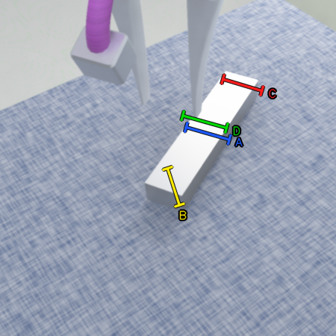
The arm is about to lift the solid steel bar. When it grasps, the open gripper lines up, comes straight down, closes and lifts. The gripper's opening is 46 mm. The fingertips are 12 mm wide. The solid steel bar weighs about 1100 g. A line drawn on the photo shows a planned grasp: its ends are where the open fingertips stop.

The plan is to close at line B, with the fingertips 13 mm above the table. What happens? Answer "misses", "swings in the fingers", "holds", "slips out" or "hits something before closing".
hits something before closing
